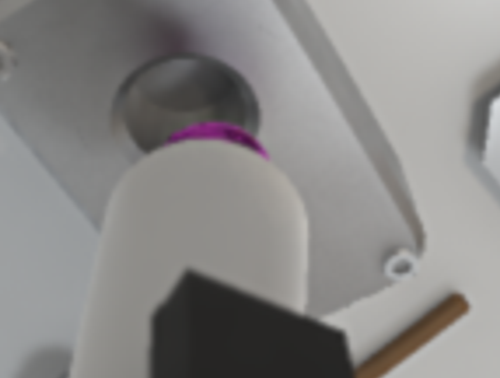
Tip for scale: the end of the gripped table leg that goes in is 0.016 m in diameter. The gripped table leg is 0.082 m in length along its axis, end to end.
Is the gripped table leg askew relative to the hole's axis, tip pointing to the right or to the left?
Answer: right
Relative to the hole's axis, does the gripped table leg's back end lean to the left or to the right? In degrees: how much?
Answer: 4.6° left
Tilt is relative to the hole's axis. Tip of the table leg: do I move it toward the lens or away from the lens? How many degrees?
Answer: Toward the lens, 10.9°
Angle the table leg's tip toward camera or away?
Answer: toward
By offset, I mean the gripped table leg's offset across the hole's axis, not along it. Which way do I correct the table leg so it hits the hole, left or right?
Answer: left
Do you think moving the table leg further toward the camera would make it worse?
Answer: No
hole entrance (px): (185, 120)
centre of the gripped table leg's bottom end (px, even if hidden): (214, 177)
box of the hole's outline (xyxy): [123, 65, 246, 172]
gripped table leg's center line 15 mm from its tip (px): (207, 226)
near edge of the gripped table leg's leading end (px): (212, 124)
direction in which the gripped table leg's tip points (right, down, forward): [0.10, -0.44, 0.89]
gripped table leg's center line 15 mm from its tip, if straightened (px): (218, 247)
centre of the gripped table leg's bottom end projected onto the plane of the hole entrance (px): (211, 139)
